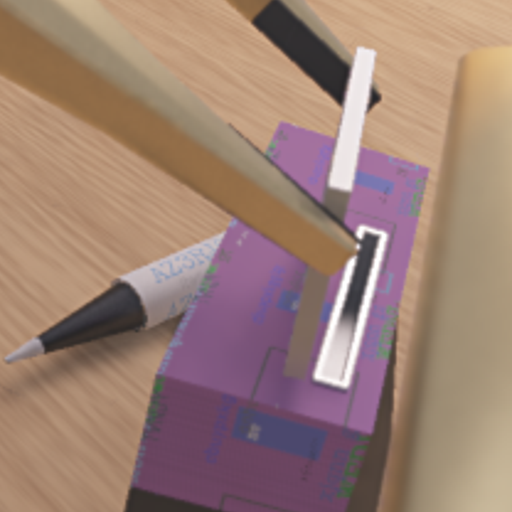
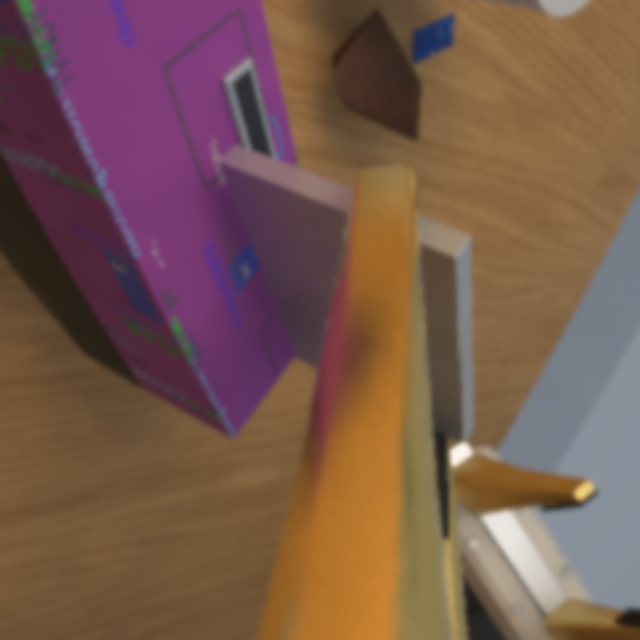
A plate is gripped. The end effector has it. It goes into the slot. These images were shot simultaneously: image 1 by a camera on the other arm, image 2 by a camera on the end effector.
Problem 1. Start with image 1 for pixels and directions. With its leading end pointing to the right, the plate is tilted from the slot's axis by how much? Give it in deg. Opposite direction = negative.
2
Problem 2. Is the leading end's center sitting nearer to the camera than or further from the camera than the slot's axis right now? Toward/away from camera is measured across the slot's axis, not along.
nearer
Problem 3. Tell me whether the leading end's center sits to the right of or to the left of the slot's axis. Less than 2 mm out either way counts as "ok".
left
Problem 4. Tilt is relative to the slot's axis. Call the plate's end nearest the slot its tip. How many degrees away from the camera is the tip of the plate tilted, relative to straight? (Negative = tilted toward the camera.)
2°
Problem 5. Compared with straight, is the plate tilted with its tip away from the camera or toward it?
It's tilted with its tip away from the camera.
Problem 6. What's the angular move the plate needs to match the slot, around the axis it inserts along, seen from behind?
4 degrees clockwise
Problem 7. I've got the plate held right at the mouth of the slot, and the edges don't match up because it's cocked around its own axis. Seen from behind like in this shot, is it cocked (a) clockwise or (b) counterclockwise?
b
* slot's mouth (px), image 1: (354, 298)
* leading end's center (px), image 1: (311, 289)
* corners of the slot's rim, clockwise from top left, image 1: (363, 229), (382, 234), (343, 382), (320, 375)
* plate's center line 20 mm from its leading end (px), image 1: (331, 206)
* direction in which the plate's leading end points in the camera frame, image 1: [-0.29, 0.80, 0.52]
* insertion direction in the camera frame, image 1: [-0.33, 0.81, 0.48]
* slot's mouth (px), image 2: (277, 209)
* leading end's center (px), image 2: (269, 268)
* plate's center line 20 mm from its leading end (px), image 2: (359, 311)
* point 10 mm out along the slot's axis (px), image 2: (321, 224)
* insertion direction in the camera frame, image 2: [-0.87, -0.36, 0.34]
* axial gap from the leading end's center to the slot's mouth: 3.0 mm
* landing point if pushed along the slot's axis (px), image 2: (257, 263)
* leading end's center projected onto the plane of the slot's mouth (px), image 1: (308, 301)
